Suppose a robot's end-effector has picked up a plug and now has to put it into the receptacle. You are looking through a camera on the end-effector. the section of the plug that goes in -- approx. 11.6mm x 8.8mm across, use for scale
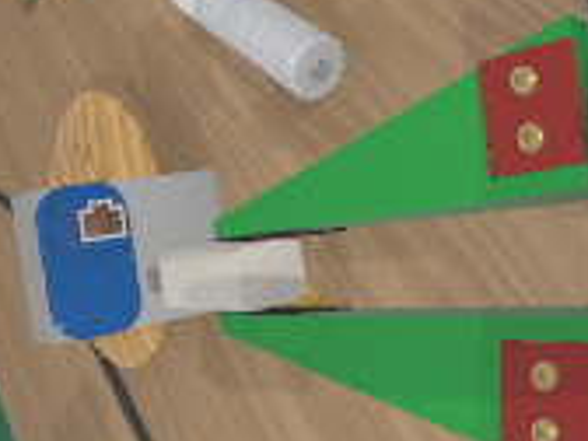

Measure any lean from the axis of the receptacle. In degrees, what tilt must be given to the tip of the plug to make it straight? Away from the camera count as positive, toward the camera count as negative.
-2°

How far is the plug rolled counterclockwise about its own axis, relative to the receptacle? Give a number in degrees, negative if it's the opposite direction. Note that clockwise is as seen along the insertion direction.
0

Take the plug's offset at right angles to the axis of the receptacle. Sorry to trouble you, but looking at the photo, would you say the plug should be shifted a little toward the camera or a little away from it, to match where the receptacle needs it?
toward

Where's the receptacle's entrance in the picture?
(103, 223)

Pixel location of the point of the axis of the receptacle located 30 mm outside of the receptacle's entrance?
(148, 213)

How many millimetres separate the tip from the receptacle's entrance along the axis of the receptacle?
Hard to tell at this size: about 11 to 35 mm. A closer look would help.

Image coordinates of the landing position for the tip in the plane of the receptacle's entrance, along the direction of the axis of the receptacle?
(138, 278)
